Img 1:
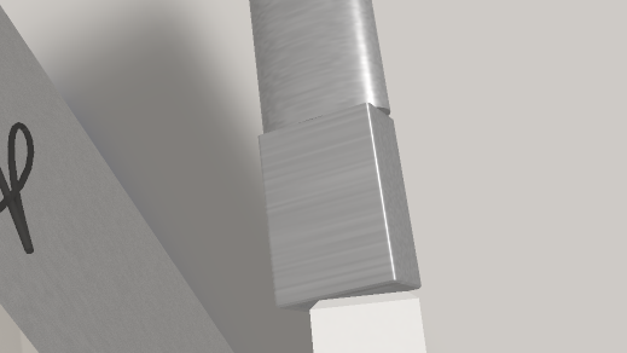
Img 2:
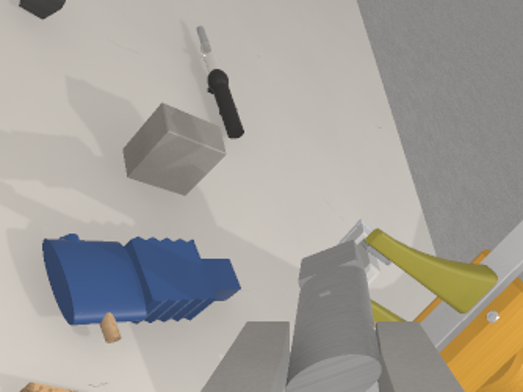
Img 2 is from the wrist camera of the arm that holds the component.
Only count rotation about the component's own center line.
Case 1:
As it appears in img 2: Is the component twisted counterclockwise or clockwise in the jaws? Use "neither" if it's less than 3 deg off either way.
Counterclockwise
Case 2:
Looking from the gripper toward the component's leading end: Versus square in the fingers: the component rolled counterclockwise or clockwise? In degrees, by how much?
Counterclockwise, 21 deg
